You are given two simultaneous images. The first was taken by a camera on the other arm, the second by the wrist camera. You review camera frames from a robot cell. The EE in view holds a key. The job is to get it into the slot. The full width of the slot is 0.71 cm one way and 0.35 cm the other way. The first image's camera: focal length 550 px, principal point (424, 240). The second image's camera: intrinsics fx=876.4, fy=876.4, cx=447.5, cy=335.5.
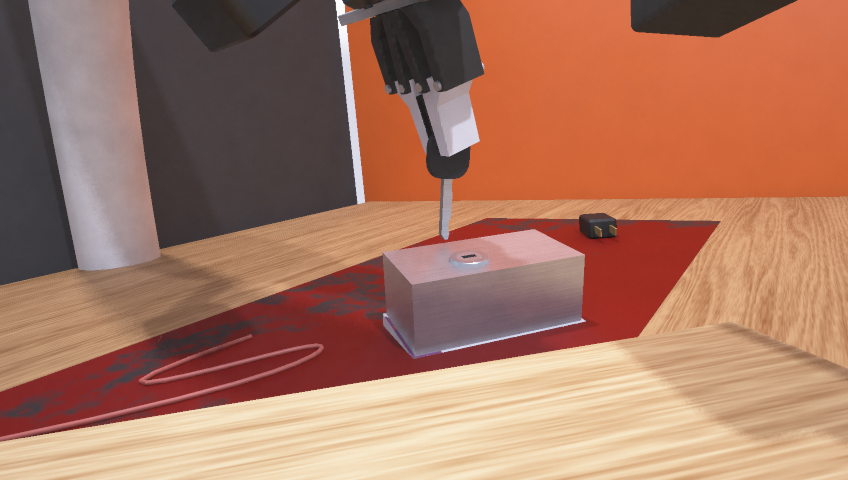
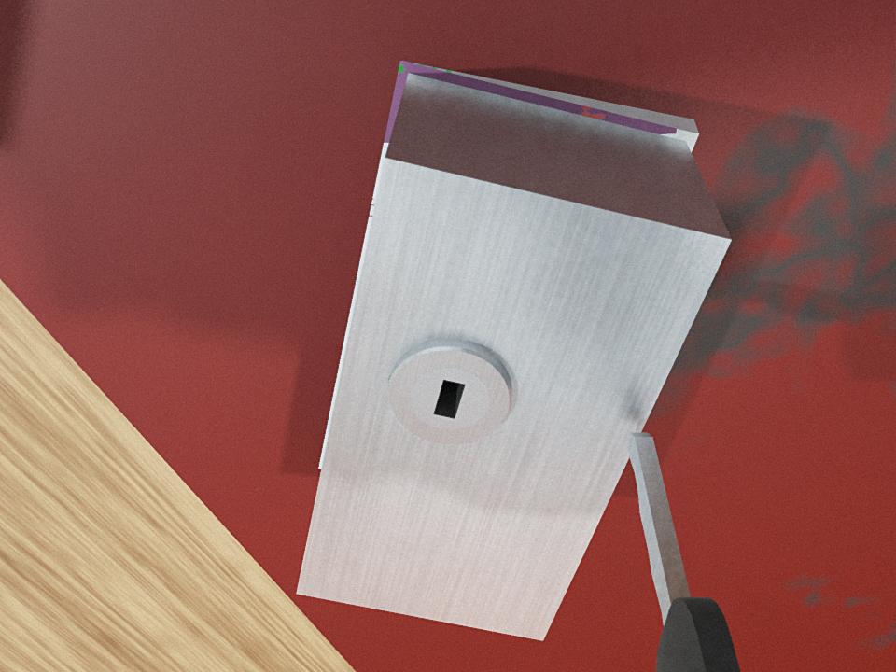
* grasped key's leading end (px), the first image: (444, 238)
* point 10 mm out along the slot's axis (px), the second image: (445, 441)
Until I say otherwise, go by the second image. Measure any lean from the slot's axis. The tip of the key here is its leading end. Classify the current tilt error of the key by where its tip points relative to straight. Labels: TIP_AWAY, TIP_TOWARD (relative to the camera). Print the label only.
TIP_TOWARD
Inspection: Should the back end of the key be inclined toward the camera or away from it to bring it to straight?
The back end should be inclined 7.3° toward the camera.
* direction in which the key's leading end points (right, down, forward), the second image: [0.00, -0.66, 0.75]
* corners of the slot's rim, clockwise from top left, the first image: (461, 256), (474, 254), (477, 256), (463, 258)
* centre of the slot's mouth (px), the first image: (469, 256)
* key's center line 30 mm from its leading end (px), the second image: (674, 605)
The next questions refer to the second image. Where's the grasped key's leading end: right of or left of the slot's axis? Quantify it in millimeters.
right, 29 mm
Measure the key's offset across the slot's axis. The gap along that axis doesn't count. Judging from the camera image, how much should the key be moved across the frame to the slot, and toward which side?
29 mm toward the left
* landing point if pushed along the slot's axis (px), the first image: (444, 239)
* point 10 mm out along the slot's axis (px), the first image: (468, 237)
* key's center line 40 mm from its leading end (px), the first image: (448, 165)
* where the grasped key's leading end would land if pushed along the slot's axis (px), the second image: (637, 435)
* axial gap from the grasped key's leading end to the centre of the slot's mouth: 0 mm
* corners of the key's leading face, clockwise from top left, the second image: (629, 432), (647, 432), (645, 440), (628, 440)
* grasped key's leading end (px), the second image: (637, 436)
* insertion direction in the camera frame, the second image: [0.05, -0.56, 0.83]
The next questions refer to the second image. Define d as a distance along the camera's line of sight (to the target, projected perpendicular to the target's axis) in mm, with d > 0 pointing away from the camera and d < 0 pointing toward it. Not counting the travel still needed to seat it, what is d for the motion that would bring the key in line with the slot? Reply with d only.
-9
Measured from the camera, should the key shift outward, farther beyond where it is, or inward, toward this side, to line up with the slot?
Inward
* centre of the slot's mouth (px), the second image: (449, 399)
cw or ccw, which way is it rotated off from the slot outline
ccw
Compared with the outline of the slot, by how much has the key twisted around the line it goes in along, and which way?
Anticlockwise, 12.9°.
